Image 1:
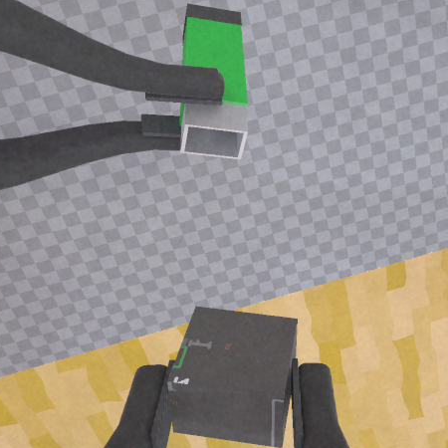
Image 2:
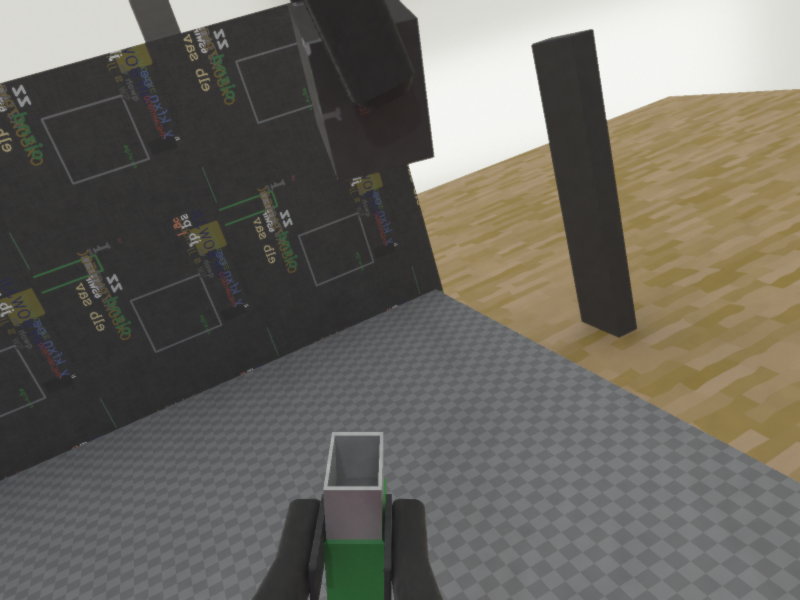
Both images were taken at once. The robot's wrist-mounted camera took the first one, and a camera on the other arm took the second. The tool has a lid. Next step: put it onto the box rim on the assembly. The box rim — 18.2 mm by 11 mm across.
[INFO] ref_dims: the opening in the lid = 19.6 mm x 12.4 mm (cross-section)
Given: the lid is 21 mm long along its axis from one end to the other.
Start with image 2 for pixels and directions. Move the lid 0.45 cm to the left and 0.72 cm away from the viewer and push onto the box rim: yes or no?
No. That move goes the wrong way. Swing the lid's back end 10° to the right and 16° away from the viewer, pivoting on its leading end. Roll it 13° clockwise, as seen from its back end. Shift the lid 0.45 cm to the left and 0.72 cm toward the viewer. Then guide it straight on.
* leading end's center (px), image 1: (246, 336)
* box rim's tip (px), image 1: (213, 142)
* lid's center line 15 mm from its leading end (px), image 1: (232, 389)
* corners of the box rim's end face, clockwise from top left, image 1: (185, 124), (248, 131), (240, 159), (180, 152)
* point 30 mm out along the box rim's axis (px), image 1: (215, 218)
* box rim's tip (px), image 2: (355, 459)
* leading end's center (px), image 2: (372, 141)
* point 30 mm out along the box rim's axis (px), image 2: (350, 326)
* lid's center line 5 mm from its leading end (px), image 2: (366, 113)
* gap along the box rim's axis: 6.17 cm
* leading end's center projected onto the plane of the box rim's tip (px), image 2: (376, 436)
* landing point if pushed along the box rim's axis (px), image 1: (236, 155)
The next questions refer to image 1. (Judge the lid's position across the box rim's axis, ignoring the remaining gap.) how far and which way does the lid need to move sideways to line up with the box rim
6.5 mm left
